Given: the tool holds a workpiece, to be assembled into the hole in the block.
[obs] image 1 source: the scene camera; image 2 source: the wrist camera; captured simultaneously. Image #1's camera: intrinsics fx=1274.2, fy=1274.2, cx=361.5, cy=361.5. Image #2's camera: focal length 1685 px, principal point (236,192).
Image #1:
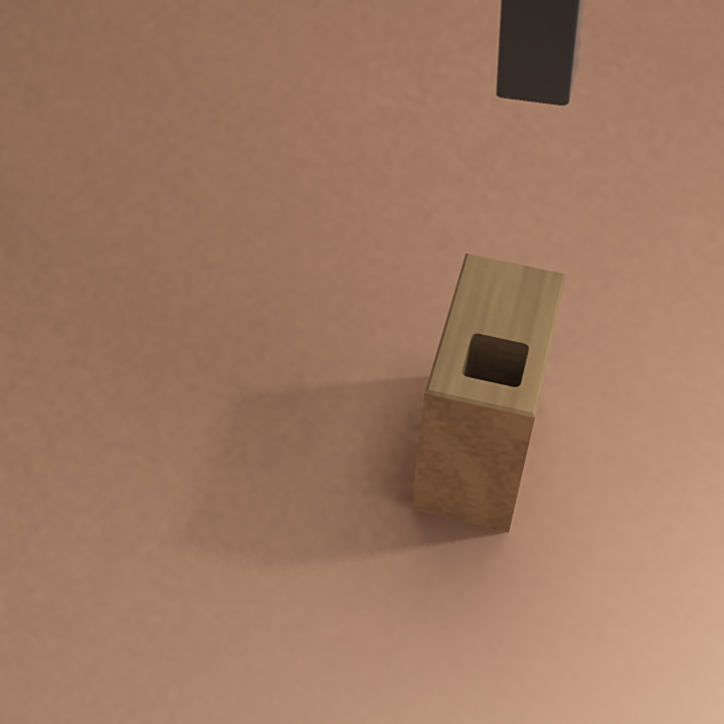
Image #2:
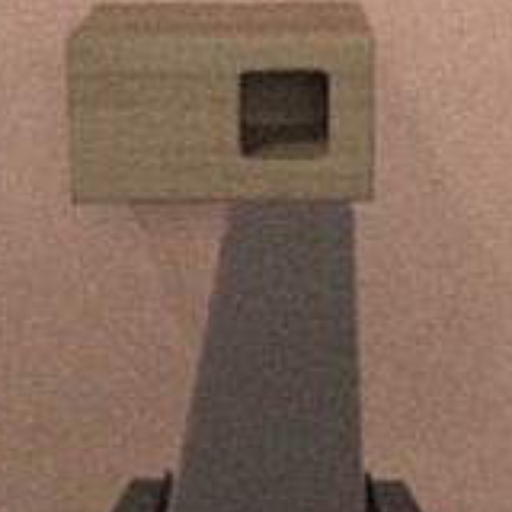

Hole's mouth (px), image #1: (495,359)
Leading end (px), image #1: (537,80)
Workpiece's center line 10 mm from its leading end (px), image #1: (541,37)
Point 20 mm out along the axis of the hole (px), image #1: (505,305)
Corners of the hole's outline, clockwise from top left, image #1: (472,332), (530,344), (519,388), (460,375)
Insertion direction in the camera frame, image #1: [-0.03, 0.65, 0.76]
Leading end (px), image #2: (290,260)
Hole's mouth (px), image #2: (284,114)
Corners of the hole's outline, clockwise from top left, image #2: (238,69), (329,69), (329,159), (238,159)
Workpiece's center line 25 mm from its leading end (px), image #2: (284,343)
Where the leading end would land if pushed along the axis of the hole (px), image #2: (284,123)
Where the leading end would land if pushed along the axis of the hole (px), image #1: (489,358)
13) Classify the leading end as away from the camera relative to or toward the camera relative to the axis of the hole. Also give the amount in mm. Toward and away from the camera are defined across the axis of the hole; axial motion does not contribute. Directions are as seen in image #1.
0 mm
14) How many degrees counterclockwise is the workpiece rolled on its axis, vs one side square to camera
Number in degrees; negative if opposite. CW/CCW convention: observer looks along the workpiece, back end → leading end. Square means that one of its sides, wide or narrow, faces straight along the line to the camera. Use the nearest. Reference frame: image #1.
-7
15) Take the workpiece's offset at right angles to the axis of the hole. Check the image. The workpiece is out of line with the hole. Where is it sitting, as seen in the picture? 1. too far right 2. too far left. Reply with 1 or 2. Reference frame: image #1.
2
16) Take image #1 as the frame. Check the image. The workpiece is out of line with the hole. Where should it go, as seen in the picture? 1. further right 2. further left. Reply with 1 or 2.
1
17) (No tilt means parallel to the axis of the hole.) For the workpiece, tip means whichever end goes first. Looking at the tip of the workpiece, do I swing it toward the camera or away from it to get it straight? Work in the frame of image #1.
Away
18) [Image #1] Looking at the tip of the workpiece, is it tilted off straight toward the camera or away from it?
Toward
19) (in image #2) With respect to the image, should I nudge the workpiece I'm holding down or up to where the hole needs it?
up
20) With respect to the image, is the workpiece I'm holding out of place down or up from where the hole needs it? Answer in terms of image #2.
down
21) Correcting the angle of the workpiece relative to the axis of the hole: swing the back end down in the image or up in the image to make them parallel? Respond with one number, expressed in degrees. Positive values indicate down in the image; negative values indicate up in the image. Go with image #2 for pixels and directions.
-4
